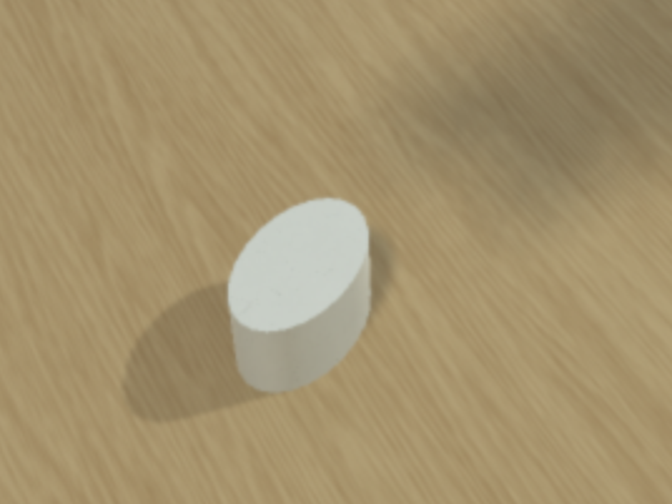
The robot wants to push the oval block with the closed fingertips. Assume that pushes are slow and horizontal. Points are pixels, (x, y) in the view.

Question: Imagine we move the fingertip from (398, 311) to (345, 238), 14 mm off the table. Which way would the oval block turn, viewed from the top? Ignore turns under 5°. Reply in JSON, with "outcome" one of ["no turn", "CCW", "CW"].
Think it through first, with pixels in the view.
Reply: In the view, it goes mostly up.
The center of mass is at (301, 293).
The push's line passes right of the center of mass.
Pushing up, right of the center of mass, turns it counterclockwise.
Answer: {"outcome": "CCW"}
